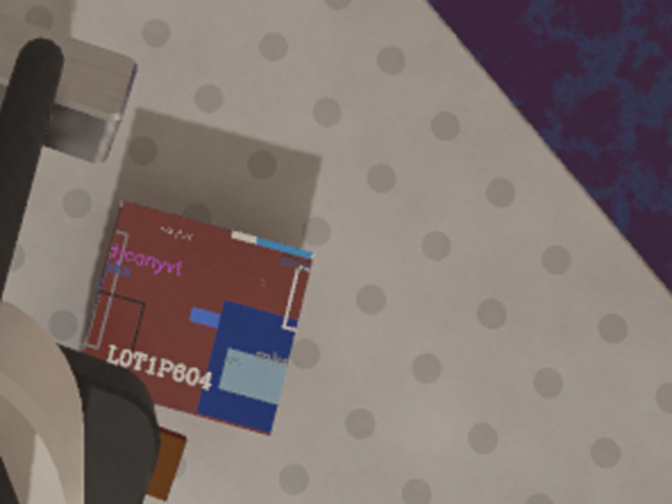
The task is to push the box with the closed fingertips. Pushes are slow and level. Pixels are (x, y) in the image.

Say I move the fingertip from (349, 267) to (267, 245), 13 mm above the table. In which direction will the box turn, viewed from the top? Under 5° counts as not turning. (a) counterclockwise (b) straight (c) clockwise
a
